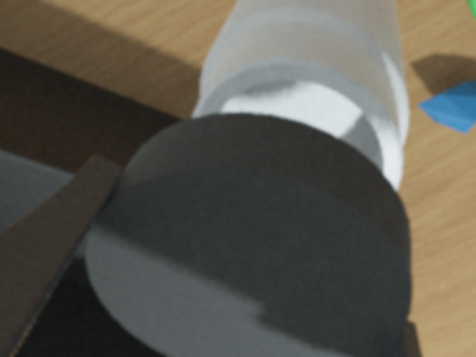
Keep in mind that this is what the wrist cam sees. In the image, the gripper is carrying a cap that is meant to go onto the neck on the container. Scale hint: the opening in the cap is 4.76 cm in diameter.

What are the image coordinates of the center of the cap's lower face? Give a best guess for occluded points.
(273, 237)

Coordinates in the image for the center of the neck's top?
(299, 163)

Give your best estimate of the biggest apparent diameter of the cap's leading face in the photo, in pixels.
295 px

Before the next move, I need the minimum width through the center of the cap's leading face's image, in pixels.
206 px

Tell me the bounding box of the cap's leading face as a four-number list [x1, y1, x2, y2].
[121, 110, 411, 324]

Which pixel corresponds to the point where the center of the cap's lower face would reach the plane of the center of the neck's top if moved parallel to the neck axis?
(289, 157)

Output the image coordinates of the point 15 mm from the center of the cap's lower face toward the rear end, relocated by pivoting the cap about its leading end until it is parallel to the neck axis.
(262, 293)

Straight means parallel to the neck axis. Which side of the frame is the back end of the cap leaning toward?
Left

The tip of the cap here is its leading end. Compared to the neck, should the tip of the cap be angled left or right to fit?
Left.

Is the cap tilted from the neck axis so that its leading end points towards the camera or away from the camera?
Towards

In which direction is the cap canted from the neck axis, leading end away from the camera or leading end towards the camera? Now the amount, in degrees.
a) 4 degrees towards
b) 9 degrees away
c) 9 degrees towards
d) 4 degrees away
a

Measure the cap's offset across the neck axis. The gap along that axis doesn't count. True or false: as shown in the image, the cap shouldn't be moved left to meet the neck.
True

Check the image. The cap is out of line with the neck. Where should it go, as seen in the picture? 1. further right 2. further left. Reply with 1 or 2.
1

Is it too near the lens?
Yes

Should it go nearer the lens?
No
